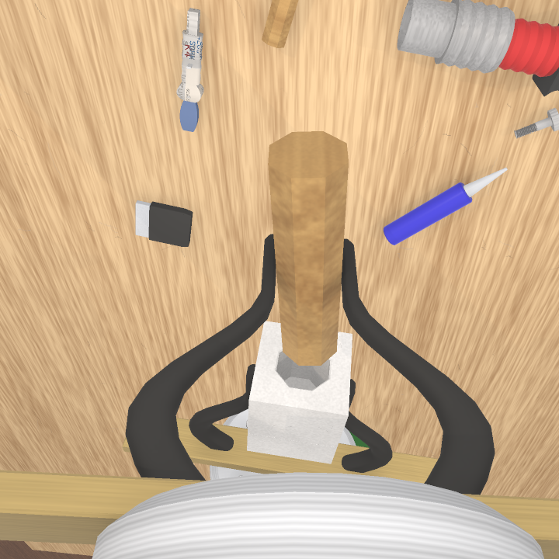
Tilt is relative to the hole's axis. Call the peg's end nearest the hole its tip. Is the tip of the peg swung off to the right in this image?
Yes.
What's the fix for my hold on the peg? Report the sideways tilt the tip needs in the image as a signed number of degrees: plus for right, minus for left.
-6°
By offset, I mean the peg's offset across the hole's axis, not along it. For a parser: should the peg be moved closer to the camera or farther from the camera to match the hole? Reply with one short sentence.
It should be moved farther from the camera.
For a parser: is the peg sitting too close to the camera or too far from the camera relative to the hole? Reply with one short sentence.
It is too close to the camera.
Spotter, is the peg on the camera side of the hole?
Yes
